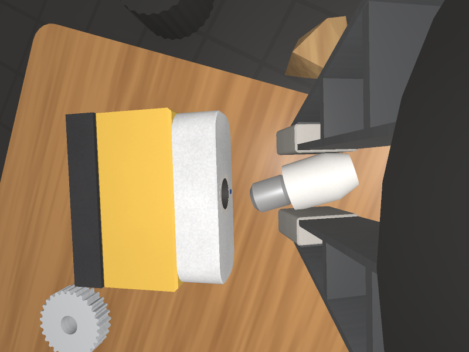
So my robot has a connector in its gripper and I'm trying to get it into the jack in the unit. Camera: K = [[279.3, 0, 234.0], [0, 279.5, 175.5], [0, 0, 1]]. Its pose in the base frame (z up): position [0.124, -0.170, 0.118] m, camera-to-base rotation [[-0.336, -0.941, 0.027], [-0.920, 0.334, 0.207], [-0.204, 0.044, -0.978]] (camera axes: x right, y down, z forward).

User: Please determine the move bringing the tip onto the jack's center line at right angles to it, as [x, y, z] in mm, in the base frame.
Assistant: [1.9, -0.6, -0.1]
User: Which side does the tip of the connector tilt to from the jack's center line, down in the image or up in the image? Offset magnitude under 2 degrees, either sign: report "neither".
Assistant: Down
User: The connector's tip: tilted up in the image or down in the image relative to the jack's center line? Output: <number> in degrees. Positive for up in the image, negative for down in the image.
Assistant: -16
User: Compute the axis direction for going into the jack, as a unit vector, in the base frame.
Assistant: [0.31, 0.95, 0.00]
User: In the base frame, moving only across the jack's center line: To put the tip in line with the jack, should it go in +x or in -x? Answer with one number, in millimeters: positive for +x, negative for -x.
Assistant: 1.9
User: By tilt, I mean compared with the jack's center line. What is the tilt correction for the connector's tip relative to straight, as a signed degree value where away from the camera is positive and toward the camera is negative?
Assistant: -8°
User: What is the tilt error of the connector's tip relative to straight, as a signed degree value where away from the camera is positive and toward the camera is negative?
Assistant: +8°
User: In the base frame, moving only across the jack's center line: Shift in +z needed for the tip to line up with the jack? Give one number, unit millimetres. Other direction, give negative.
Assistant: -0.1
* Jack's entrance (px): [225, 193]
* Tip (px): [253, 198]
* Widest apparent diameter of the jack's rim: 31 px
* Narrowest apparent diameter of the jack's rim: 7 px
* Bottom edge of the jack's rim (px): [225, 209]
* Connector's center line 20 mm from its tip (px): [306, 183]
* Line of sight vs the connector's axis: 74 degrees
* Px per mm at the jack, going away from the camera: 0.6
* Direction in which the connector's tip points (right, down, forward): [-0.90, 0.30, 0.31]
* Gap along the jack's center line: 11.1 mm
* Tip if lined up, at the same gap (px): [253, 193]
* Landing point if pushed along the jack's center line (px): [225, 199]
